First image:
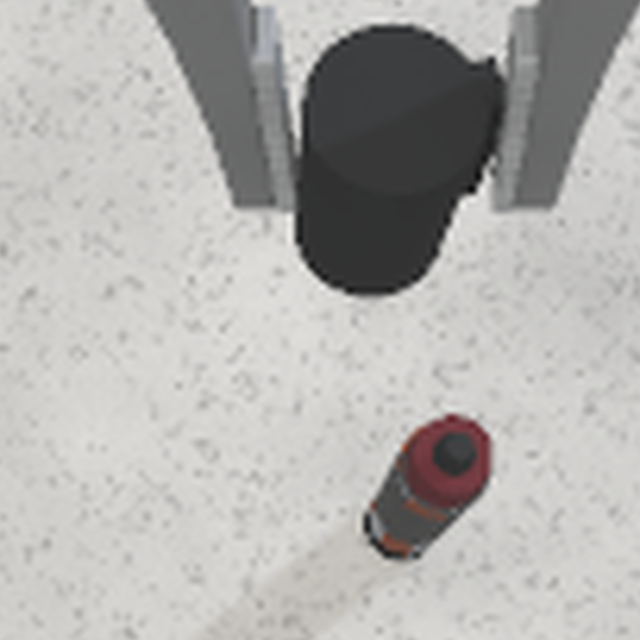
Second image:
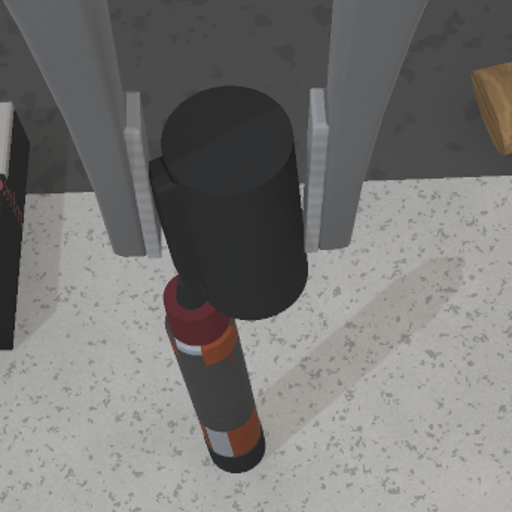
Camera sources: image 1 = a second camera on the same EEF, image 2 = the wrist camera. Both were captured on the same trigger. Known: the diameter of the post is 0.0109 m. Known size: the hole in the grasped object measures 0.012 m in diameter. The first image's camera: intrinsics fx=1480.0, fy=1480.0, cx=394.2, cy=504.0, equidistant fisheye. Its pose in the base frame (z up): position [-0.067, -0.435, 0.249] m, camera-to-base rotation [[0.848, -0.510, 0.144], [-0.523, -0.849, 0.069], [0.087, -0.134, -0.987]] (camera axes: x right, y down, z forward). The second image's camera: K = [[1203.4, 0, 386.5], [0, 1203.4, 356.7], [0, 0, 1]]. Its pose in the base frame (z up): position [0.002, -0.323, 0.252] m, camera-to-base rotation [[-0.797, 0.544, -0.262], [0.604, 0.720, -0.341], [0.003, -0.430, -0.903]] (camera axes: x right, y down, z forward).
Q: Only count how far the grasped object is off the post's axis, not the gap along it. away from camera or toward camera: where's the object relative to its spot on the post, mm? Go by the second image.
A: toward camera, 19.1 mm

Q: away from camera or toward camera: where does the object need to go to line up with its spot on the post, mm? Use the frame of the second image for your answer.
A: away from camera, 19.1 mm

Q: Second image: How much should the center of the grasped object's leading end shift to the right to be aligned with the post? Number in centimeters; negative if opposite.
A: -0.98

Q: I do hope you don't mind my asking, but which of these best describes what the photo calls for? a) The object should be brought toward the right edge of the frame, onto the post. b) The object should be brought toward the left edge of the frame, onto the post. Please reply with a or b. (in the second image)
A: b
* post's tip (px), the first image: x=460, y=446
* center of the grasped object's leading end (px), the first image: x=368, y=226
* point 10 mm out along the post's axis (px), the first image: x=472, y=431
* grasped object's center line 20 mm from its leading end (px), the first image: x=384, y=155
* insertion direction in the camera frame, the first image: [-0.09, 0.13, 0.99]
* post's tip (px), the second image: x=187, y=279
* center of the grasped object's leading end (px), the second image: x=253, y=272
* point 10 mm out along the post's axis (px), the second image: x=177, y=248
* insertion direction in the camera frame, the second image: [0.00, 0.43, 0.90]
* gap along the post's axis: 3.00 cm
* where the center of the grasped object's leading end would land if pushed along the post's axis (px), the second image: x=271, y=365
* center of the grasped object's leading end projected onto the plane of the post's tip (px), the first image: x=351, y=305
